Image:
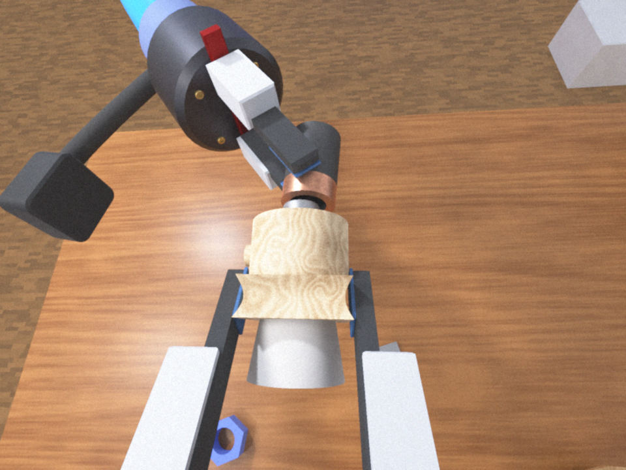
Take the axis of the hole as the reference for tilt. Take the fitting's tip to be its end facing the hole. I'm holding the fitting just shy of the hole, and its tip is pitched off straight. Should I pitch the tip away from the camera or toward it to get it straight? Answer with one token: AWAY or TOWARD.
AWAY

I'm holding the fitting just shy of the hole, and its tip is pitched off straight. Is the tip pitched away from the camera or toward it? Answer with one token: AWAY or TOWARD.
TOWARD

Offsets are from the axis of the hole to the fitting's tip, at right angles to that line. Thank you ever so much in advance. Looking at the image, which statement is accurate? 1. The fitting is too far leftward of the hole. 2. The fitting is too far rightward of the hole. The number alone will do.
1

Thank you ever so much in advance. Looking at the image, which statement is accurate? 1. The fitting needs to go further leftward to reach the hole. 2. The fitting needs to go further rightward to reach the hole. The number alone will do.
2

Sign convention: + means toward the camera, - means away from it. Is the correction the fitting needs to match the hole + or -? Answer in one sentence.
The correction is -.

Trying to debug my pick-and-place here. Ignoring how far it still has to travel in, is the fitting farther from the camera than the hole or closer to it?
Closer

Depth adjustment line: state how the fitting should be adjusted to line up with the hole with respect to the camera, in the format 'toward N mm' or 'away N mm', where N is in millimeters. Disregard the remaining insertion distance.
away 3 mm

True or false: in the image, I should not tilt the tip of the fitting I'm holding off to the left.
True

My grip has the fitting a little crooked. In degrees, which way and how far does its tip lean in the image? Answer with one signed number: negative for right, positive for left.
5°
